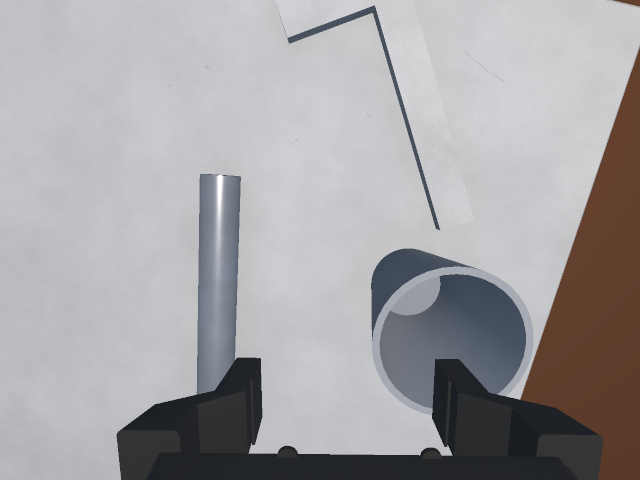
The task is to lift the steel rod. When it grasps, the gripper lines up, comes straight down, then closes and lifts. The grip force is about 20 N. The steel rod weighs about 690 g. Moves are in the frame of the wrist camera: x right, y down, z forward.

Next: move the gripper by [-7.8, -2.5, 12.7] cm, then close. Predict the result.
It's held firmly, and lifts cleanly.
